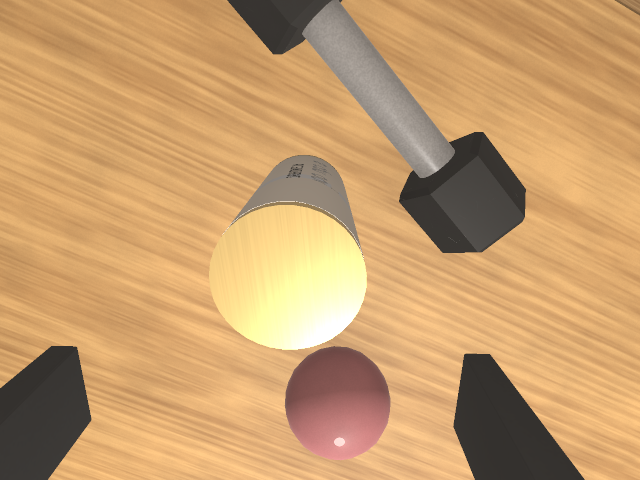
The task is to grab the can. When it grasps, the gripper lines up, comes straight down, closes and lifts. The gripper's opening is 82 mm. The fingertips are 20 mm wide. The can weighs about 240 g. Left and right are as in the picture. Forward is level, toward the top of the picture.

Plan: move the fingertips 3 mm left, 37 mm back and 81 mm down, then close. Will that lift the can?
No.

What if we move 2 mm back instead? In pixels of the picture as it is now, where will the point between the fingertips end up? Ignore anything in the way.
(271, 394)

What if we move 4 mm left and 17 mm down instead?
(262, 345)
